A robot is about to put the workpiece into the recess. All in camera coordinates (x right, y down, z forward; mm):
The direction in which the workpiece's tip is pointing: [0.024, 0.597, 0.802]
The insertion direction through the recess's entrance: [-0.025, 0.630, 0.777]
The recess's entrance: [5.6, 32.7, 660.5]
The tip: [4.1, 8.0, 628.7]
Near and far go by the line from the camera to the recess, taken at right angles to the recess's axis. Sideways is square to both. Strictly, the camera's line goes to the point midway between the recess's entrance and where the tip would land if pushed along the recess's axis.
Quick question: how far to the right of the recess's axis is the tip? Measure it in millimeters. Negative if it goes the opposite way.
-2.4
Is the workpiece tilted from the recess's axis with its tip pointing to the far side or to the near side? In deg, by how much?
3° to the far side
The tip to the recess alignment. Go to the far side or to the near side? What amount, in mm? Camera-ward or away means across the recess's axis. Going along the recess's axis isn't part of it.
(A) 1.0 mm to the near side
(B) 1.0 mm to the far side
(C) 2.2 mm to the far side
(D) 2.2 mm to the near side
B
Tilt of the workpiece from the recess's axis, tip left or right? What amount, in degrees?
3° right
